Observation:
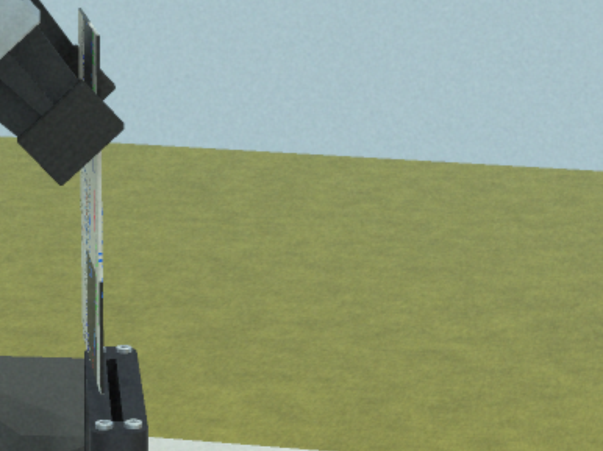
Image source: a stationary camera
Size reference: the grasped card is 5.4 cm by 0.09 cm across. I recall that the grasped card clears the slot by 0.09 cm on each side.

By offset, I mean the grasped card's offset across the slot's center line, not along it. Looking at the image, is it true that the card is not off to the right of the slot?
Yes
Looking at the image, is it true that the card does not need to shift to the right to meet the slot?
No
